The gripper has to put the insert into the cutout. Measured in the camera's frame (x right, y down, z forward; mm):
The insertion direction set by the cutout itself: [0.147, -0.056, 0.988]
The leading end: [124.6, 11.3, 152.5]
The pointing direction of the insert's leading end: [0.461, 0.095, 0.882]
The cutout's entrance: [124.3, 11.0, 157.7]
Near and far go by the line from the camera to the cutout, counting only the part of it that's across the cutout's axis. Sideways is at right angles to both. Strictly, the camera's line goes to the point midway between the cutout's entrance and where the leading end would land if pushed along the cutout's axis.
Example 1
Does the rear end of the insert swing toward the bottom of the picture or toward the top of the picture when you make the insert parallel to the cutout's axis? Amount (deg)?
4.5° down

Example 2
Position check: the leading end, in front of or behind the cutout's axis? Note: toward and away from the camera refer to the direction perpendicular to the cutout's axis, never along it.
behind

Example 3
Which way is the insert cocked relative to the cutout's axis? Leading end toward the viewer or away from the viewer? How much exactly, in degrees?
20.5° away
